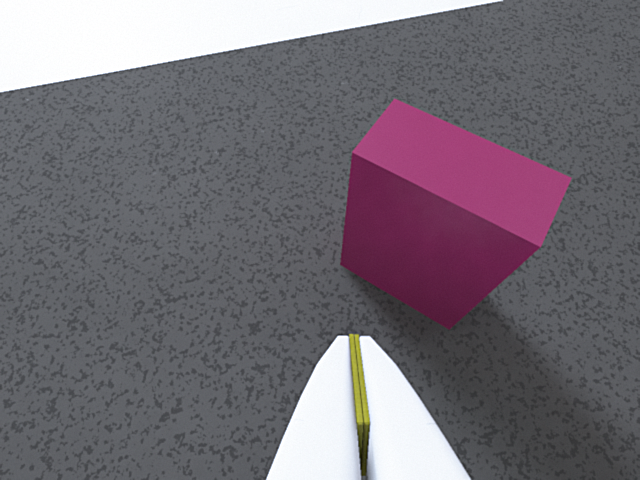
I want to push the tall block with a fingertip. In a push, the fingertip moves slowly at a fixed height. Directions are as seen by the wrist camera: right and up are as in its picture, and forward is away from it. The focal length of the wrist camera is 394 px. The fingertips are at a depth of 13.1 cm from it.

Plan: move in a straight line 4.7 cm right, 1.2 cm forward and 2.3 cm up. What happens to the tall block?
It slides, and turns counterclockwise by about 30° (seen from above).

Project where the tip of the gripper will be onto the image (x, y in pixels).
[481, 284]
